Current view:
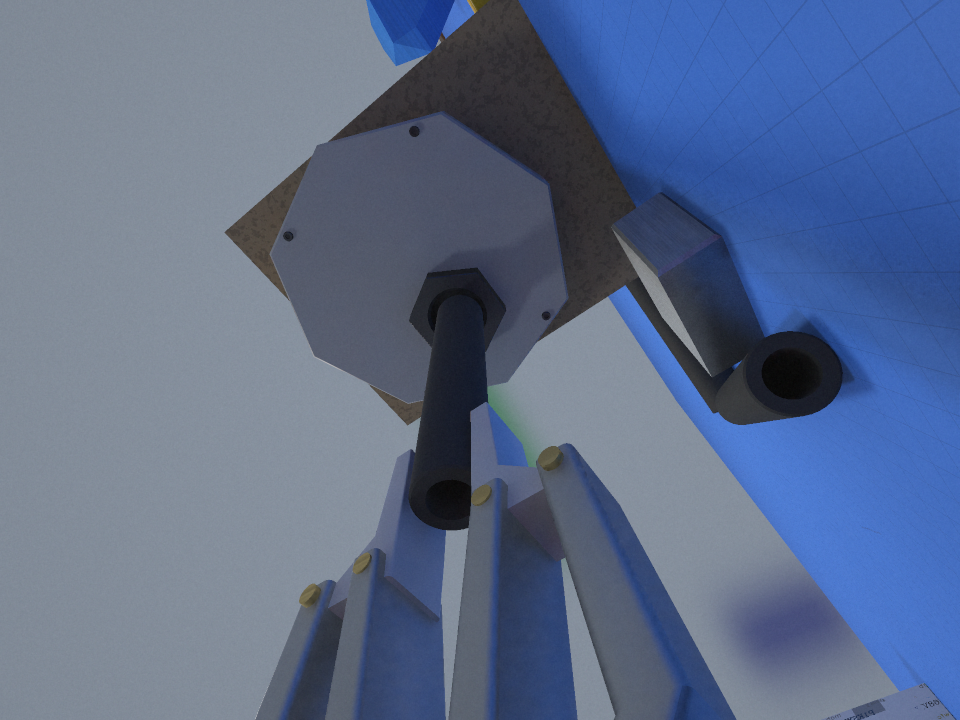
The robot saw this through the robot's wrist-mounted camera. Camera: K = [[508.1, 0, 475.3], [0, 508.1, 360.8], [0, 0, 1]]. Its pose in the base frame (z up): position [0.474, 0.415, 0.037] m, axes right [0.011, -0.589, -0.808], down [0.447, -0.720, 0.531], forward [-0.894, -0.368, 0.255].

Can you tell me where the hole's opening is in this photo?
(457, 316)

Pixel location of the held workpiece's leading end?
(460, 316)

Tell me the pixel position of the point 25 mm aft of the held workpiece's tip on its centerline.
(458, 340)

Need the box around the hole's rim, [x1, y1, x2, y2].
[430, 291, 483, 340]

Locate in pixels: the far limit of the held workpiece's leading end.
(459, 337)

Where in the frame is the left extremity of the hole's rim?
(430, 315)

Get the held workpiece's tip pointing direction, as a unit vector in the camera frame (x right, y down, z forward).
[-0.01, -0.45, 0.90]

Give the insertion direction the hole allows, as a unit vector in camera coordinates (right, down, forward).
[-0.01, -0.45, 0.89]

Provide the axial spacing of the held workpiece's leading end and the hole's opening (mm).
1.2 mm

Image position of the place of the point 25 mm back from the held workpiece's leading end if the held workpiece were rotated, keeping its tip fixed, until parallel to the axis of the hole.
(459, 340)

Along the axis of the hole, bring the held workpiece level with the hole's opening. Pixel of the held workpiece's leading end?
(460, 315)

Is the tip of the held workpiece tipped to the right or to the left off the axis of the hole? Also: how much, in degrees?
0 deg

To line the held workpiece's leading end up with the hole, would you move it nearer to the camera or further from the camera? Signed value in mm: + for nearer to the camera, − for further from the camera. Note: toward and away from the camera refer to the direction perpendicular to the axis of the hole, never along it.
-0.3

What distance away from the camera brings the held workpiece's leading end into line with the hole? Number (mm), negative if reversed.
0.3

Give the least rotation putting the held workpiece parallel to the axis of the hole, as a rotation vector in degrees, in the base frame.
[0, 0, 0]

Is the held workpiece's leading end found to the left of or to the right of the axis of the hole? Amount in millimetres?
right, 1.2 mm

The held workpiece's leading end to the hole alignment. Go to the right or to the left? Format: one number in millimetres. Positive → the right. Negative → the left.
-1.2

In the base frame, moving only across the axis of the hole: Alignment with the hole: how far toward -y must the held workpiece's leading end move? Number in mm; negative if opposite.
-0.5
